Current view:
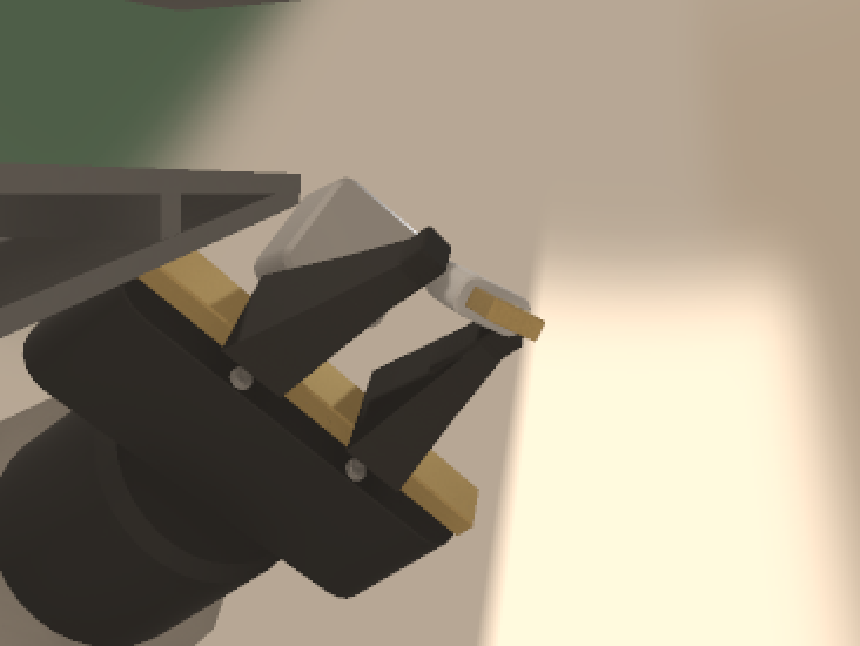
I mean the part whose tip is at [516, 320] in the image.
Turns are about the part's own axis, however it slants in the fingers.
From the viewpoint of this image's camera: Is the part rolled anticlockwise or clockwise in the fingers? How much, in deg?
Anticlockwise, 17°
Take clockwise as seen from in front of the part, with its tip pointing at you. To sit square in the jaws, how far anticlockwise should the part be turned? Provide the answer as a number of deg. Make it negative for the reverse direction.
-17
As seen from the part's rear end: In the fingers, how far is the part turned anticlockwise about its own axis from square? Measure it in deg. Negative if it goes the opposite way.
-17
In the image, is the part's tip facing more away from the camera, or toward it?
Toward
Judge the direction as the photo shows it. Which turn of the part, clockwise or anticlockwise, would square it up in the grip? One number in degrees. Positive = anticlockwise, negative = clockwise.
-17
